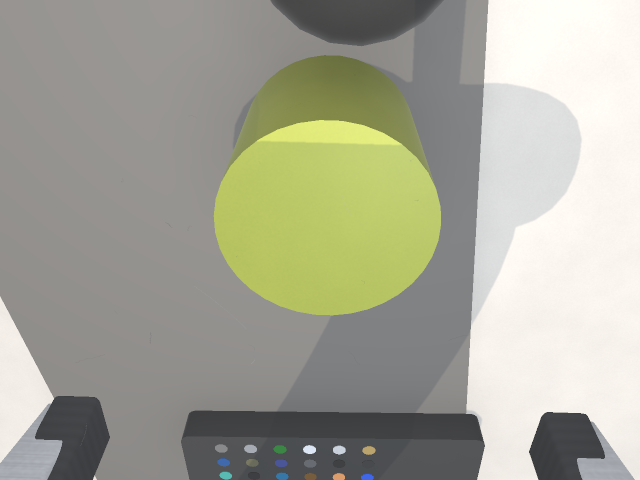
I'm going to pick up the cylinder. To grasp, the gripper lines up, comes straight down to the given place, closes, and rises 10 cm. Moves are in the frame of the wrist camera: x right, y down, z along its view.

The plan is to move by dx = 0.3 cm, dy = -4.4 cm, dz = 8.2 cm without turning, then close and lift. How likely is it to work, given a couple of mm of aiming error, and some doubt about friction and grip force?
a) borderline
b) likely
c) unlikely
b

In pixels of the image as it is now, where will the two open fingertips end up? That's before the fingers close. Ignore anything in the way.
(214, 198) and (444, 205)
